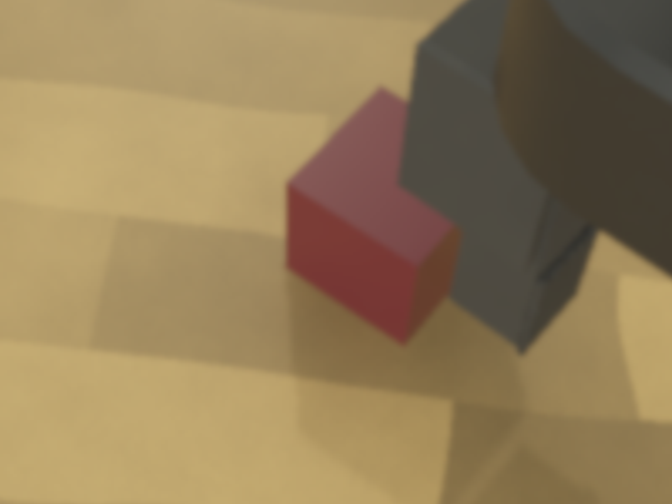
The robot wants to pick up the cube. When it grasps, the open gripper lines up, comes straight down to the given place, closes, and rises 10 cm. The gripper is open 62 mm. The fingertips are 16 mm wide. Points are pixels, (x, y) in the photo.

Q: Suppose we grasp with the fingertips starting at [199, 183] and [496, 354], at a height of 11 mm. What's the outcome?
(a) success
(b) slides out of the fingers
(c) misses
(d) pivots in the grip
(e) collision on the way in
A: a
